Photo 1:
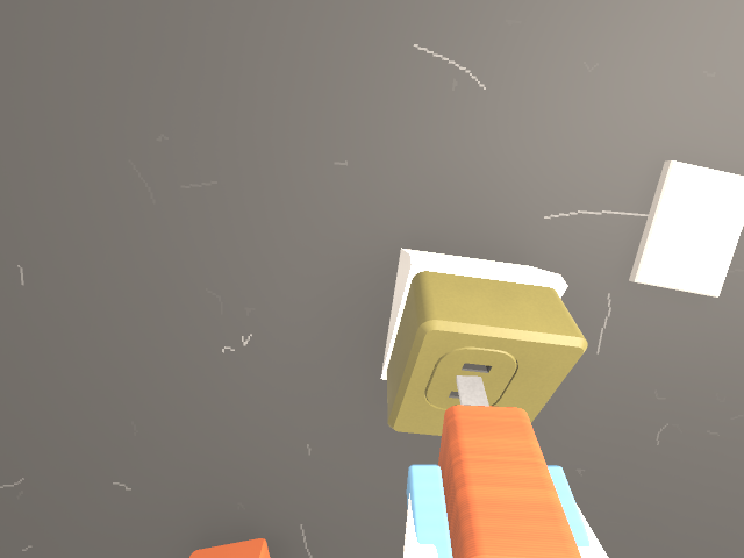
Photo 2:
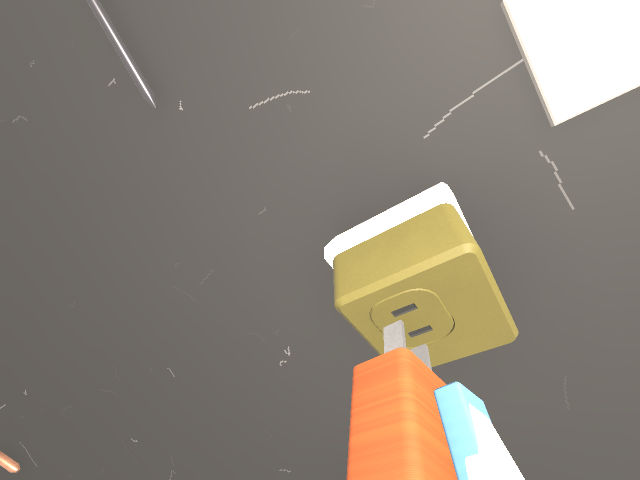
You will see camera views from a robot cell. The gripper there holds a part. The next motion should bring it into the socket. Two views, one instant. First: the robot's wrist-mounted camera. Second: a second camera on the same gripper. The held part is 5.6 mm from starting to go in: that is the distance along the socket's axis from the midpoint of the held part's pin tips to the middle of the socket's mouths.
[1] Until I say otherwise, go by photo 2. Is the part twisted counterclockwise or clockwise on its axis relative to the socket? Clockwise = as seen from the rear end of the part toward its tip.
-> counterclockwise
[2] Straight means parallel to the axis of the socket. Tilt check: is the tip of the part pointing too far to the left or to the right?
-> right
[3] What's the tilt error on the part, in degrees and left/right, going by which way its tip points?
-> 6° right
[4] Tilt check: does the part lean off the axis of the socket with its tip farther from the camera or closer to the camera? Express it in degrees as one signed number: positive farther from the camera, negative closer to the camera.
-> 6
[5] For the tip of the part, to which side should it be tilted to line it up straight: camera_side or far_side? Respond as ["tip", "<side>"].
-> ["tip", "camera_side"]
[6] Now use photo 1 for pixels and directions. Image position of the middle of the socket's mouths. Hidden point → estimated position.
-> (469, 382)
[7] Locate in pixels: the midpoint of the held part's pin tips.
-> (465, 394)
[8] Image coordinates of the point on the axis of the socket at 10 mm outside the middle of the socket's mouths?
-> (476, 413)
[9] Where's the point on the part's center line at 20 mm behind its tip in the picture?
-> (479, 463)
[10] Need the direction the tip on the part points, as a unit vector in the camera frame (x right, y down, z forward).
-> [0.06, -0.49, 0.87]
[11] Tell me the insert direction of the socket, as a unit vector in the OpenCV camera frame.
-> [0.01, -0.61, 0.80]
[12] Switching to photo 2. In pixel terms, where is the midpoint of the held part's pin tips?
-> (405, 336)
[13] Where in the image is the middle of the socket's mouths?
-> (412, 321)
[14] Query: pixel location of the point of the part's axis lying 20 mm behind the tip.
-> (412, 397)
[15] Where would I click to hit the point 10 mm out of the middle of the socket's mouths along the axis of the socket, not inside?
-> (419, 348)
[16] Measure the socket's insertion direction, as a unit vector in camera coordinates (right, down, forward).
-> [0.01, -0.61, 0.80]
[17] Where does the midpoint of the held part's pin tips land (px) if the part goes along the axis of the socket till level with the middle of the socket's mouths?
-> (402, 321)
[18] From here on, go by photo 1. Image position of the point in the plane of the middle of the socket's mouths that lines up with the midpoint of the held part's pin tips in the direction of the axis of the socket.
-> (461, 377)
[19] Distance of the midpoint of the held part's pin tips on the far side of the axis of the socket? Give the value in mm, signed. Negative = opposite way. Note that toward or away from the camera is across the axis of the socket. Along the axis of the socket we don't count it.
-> -2.8
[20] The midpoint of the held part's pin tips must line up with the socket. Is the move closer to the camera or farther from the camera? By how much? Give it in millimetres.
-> 2.8 mm farther
